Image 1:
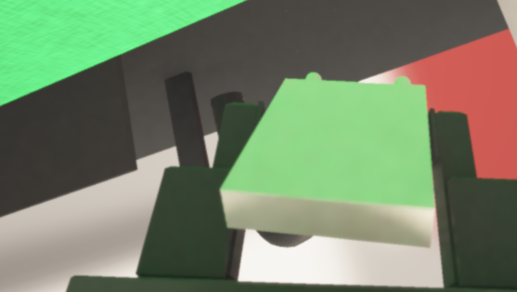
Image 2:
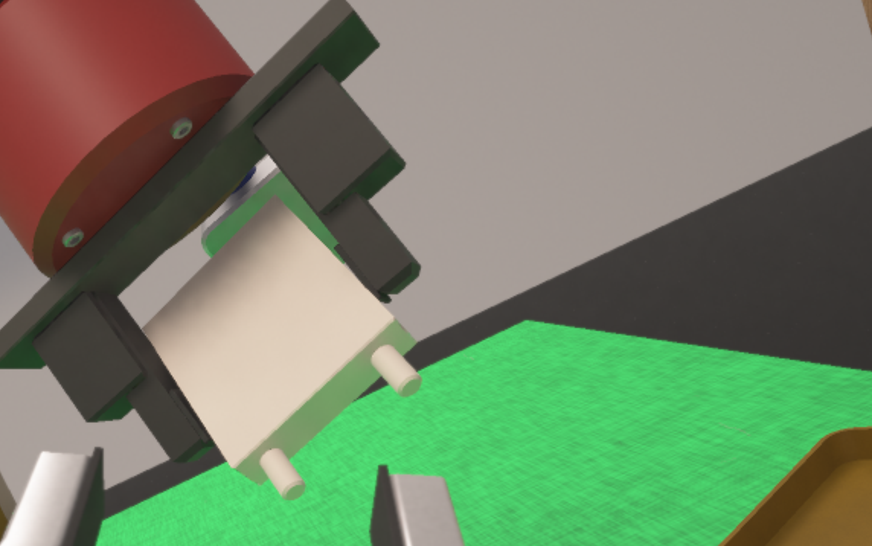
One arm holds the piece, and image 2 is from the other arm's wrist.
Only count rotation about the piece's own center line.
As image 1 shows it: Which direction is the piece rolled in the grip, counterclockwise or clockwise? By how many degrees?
counterclockwise, 4°

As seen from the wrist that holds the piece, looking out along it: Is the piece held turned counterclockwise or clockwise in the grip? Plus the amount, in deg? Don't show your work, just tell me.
counterclockwise, 4°

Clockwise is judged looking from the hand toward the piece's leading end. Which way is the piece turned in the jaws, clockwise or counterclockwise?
counterclockwise

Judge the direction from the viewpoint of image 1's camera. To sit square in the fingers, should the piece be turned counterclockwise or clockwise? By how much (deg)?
clockwise, 4°
